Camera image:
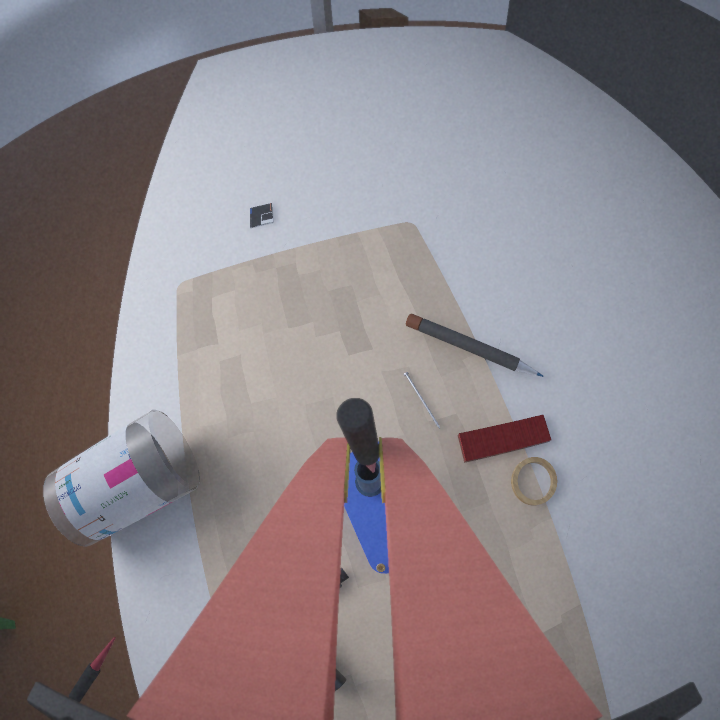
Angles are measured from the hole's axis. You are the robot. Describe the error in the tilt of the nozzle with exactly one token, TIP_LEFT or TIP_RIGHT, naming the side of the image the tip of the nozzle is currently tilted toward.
TIP_RIGHT
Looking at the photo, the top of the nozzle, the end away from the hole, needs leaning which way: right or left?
right
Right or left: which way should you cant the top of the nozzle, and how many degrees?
Right, 3 degrees
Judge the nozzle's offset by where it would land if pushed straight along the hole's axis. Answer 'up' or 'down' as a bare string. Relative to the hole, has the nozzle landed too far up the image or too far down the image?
down
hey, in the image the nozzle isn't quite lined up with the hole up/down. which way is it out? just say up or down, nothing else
down
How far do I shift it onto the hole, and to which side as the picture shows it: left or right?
3 mm to the left
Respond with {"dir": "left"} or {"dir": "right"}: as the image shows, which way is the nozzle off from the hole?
{"dir": "right"}
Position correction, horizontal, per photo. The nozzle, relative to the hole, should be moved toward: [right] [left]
Left
